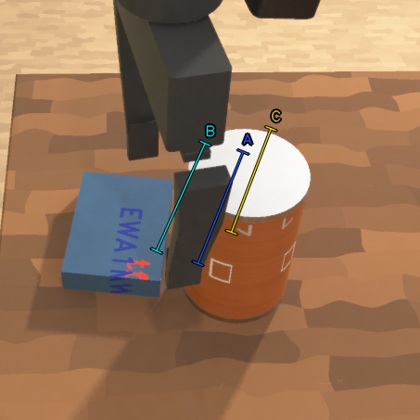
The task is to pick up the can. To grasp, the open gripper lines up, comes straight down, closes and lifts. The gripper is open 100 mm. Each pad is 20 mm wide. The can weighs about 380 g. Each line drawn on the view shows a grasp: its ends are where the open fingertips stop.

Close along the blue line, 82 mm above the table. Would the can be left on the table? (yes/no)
no
